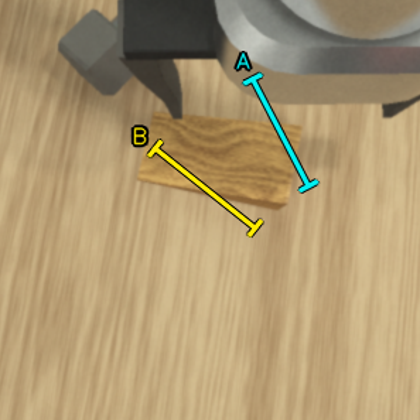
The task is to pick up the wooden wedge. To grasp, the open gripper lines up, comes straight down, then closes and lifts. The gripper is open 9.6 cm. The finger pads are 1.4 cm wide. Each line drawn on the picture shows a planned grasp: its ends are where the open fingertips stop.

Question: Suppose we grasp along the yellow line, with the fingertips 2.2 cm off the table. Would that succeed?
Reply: No
